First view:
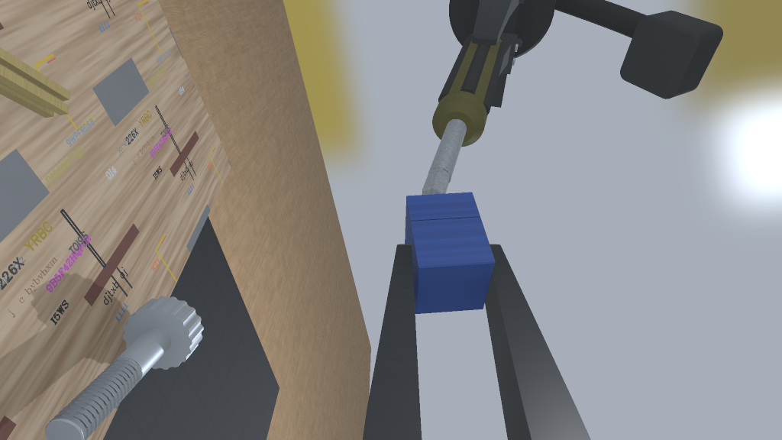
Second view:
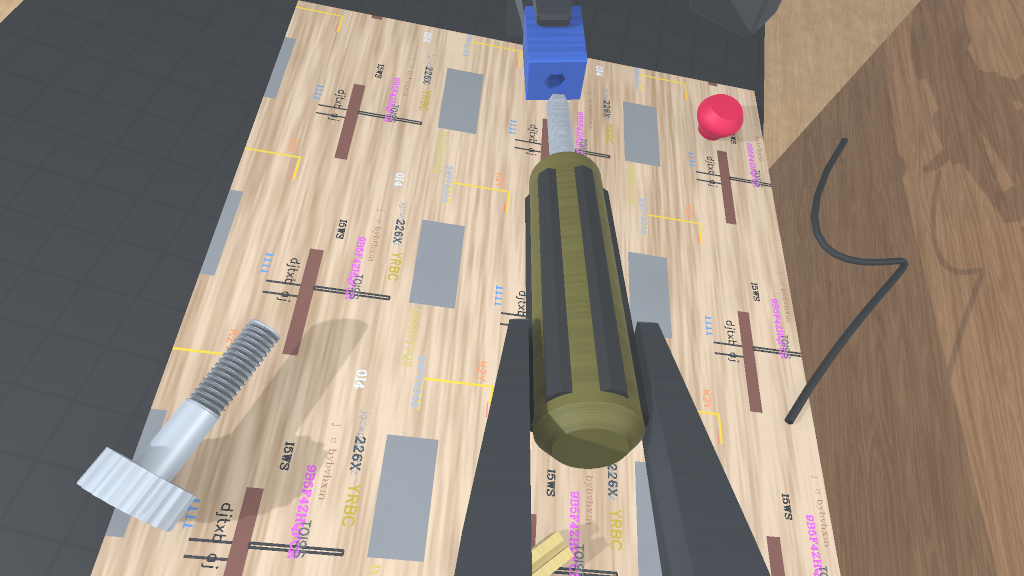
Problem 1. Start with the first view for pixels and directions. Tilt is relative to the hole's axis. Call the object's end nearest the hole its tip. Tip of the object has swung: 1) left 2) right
1

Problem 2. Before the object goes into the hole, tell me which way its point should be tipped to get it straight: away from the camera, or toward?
Away
